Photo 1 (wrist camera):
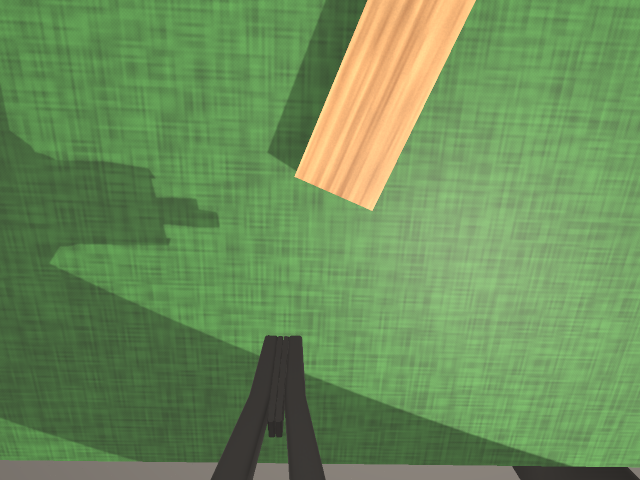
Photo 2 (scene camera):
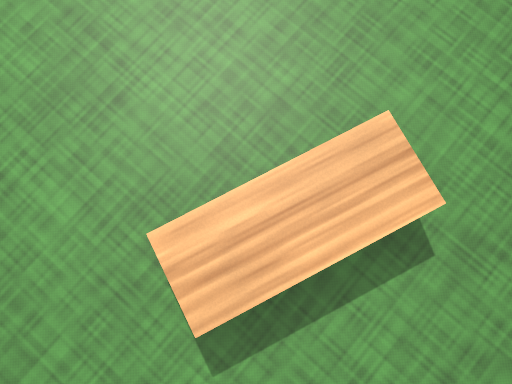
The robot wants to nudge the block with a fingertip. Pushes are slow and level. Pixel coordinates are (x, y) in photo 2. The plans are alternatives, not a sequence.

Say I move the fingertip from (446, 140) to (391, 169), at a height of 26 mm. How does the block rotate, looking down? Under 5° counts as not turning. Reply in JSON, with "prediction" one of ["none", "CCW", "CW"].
{"prediction": "none"}

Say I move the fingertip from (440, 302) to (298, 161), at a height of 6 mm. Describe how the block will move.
It slides, and turns counterclockwise by about 50° (seen from above).

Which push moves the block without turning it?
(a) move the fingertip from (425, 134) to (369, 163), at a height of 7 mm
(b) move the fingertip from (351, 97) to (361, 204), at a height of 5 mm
(a)
